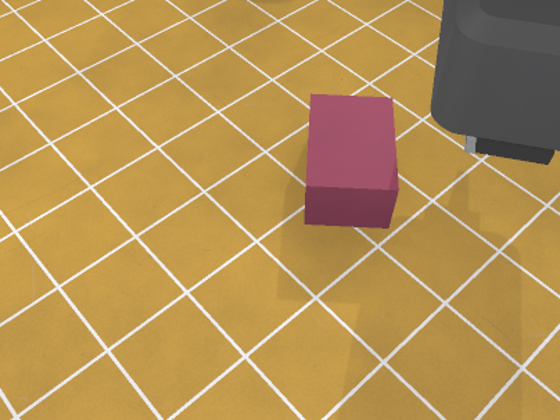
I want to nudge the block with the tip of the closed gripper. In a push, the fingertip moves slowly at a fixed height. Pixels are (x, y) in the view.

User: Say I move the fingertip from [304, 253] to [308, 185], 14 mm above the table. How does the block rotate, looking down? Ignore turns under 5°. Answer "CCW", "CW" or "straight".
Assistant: CW

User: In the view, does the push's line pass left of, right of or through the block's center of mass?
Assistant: Left of it

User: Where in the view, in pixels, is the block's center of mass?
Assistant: [349, 160]

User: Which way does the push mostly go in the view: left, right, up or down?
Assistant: up
